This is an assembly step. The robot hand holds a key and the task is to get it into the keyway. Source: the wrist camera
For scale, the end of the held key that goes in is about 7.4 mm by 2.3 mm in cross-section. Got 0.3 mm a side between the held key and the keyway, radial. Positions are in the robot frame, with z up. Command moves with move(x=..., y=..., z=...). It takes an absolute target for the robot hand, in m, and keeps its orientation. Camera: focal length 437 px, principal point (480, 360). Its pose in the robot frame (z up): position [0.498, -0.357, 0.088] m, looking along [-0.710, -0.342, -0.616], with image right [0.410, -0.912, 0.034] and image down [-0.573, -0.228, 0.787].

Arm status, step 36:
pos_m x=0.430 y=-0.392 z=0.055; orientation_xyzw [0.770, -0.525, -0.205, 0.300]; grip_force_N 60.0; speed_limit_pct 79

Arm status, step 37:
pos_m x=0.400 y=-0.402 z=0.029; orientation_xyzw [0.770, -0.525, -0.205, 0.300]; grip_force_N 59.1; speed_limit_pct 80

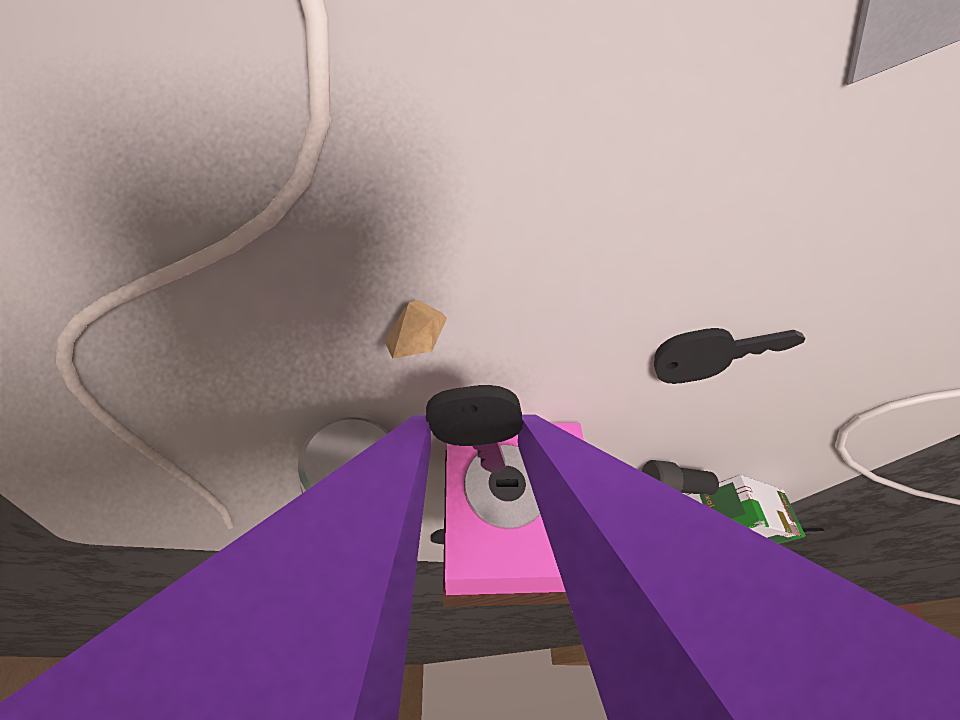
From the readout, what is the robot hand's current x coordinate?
0.400

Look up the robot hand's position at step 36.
x=0.430 y=-0.392 z=0.055

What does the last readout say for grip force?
59.1 N
